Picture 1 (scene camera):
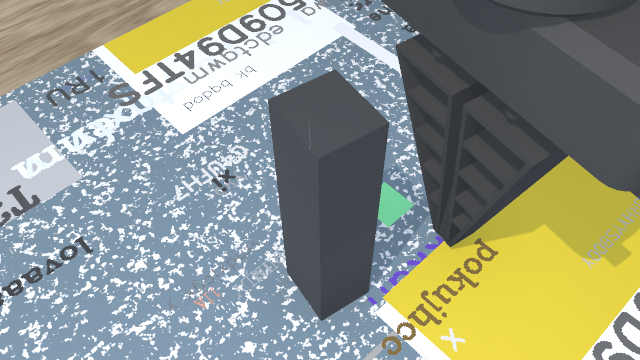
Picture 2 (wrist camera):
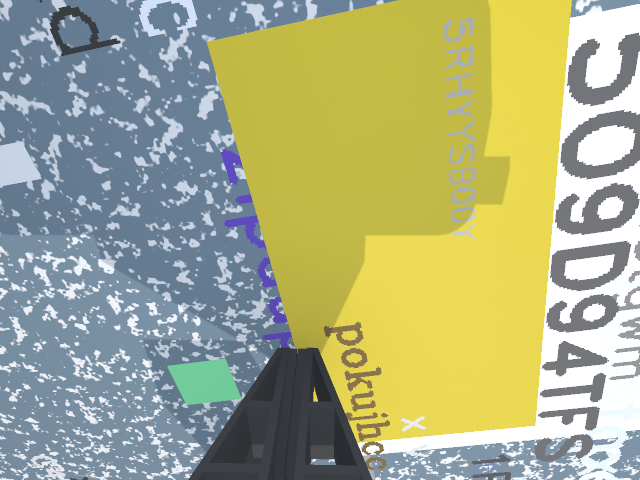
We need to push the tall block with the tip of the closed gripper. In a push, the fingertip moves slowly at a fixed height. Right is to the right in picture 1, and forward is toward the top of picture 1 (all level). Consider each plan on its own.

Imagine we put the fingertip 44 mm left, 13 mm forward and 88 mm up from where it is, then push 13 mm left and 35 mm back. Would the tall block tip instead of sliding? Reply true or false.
true

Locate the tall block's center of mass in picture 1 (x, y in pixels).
(327, 213)

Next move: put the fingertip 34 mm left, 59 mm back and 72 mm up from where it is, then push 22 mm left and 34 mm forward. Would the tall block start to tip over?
Yes

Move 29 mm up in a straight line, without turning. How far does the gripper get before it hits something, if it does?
All the way

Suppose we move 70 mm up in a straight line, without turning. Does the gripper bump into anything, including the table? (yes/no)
no
